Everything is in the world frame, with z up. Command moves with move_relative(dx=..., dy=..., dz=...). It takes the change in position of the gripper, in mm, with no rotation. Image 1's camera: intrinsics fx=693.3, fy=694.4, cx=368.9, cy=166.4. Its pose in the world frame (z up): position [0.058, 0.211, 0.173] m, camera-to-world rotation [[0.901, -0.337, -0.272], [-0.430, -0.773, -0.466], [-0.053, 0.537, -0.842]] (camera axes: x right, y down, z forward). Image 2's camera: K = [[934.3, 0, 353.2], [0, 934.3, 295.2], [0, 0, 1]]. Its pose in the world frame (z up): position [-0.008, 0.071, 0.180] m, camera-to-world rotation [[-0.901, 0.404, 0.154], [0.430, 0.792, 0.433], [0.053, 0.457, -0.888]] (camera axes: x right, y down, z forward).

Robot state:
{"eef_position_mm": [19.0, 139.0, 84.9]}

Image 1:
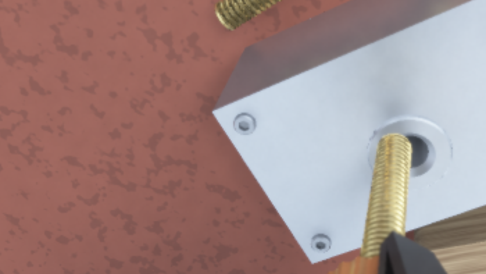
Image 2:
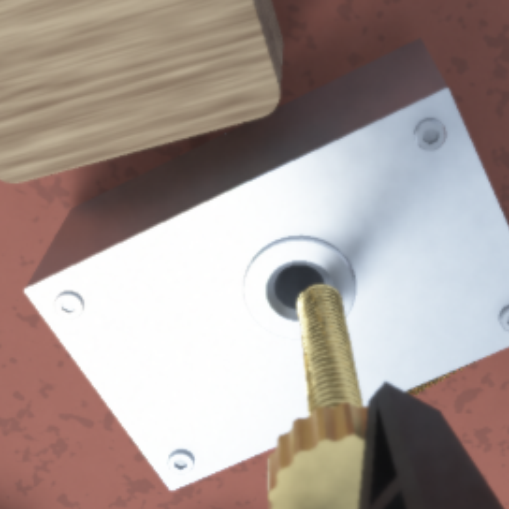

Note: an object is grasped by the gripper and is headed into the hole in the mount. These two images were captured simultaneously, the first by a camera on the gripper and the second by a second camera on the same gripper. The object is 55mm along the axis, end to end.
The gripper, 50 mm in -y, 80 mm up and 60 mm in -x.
move_relative(dx=-60.0, dy=-50.0, dz=80.0)
